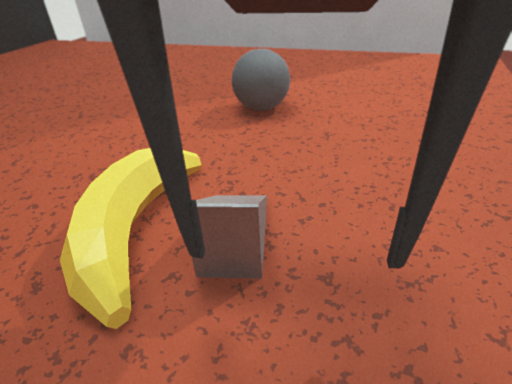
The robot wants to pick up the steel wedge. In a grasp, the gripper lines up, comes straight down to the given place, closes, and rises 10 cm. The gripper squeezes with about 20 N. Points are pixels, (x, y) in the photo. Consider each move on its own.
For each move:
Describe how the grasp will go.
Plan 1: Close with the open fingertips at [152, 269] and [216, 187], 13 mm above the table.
It slips out as the fingers close.
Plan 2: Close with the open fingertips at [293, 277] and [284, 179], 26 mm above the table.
The fingers miss it, and close on air.
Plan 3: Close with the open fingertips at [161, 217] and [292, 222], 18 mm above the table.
It's held firmly, and lifts cleanly.
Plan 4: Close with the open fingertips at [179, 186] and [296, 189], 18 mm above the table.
The fingers miss it, and close on air.
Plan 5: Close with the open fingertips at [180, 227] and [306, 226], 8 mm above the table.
It's held firmly, and lifts cleanly.
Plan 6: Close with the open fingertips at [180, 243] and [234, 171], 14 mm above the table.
It slips out as the fingers close.
